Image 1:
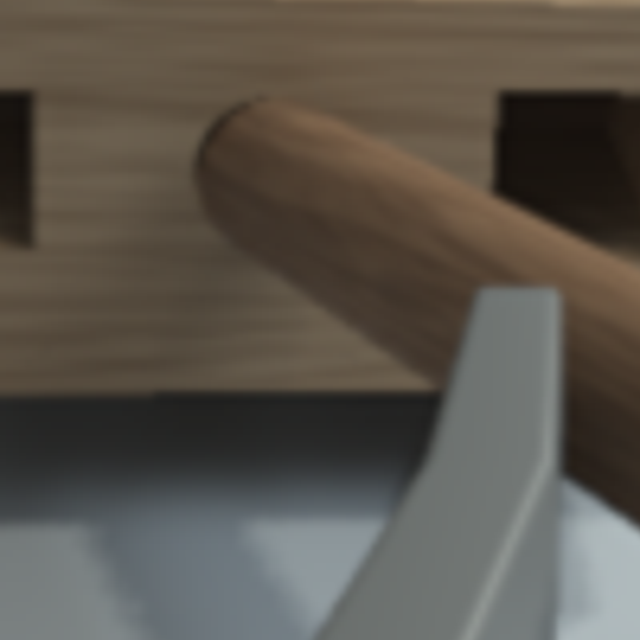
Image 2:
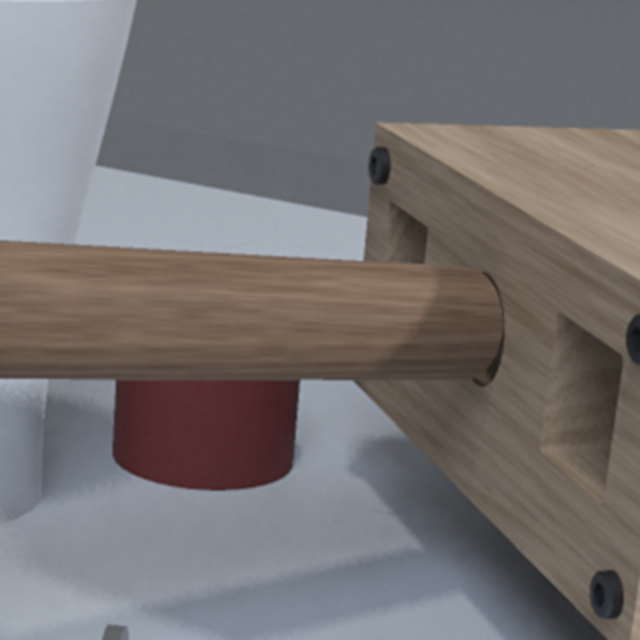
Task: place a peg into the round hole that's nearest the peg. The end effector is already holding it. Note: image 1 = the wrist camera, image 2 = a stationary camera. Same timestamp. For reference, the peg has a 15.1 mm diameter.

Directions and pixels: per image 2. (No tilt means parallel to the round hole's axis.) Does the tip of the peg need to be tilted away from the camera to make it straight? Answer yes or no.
no
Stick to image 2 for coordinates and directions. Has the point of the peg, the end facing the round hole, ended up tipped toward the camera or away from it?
Away from it
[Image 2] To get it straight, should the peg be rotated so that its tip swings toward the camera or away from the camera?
Toward the camera
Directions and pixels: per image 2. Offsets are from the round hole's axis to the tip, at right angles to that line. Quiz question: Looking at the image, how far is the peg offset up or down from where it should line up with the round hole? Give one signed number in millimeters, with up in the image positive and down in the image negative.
+1 mm
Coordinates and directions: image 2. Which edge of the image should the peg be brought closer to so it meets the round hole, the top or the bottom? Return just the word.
bottom
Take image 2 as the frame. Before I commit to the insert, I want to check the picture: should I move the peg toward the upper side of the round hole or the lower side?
Move it toward the lower side in the picture.
